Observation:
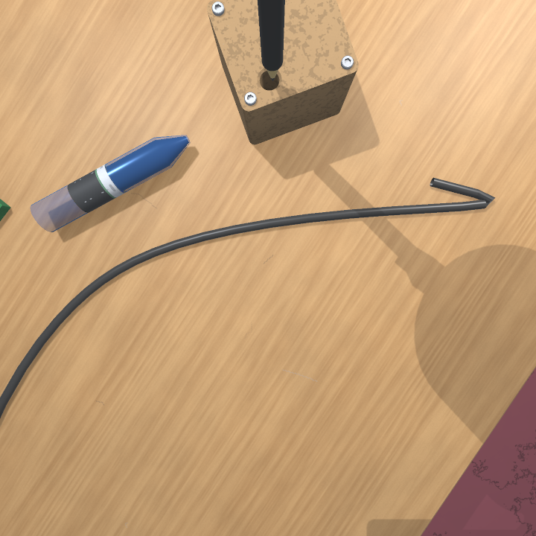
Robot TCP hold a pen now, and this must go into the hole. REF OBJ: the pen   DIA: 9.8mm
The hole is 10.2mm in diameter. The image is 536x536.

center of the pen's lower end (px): (272, 79)
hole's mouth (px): (269, 79)
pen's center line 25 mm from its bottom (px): (272, 51)
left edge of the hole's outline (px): (259, 79)
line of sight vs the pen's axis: 26°
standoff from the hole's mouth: 2 mm
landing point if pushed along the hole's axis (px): (272, 81)
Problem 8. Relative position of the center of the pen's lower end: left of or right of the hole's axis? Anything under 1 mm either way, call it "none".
right
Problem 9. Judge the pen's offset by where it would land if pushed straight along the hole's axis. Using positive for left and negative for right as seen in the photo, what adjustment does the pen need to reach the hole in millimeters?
+2 mm
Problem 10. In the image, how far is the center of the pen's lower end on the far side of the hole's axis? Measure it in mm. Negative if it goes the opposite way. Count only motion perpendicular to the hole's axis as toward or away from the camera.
-1
